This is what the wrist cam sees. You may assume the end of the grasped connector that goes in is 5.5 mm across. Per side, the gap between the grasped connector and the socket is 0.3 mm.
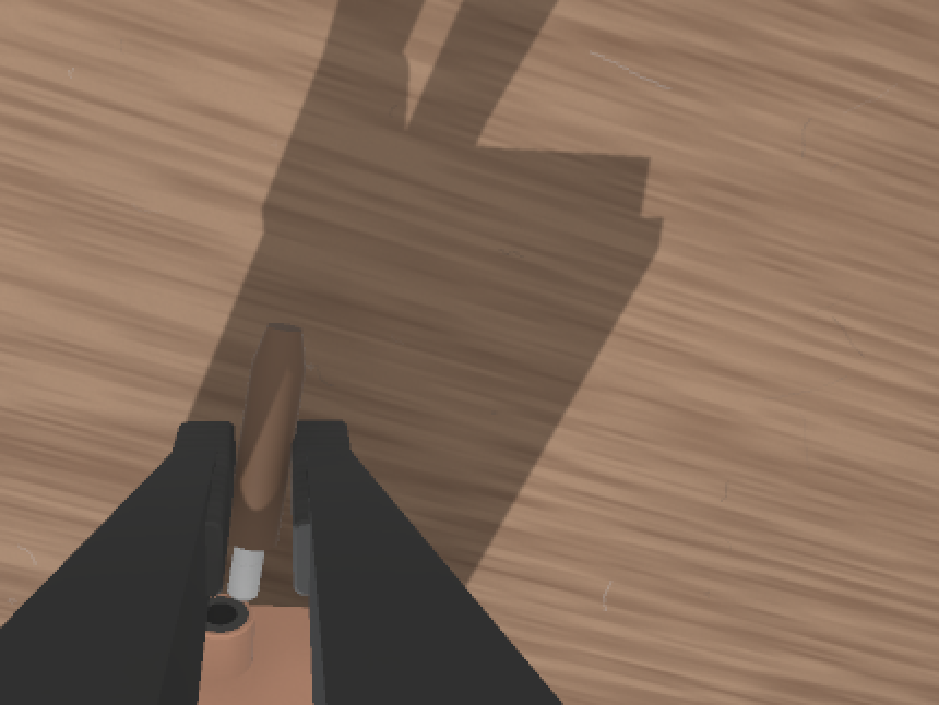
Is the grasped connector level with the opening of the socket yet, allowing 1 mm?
no
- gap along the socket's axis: 4.3 mm
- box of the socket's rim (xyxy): [203, 603, 237, 625]
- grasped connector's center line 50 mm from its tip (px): (284, 328)
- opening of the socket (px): (220, 614)
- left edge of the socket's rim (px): (203, 613)

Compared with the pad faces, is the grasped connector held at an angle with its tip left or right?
left

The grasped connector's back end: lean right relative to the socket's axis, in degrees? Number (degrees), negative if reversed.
6

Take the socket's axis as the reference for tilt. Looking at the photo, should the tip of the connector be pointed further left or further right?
It should be pointed further right.

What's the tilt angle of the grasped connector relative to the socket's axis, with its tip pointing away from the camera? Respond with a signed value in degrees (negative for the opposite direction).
-9
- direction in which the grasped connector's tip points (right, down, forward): [-0.16, 0.98, 0.13]
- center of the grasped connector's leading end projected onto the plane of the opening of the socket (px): (241, 616)
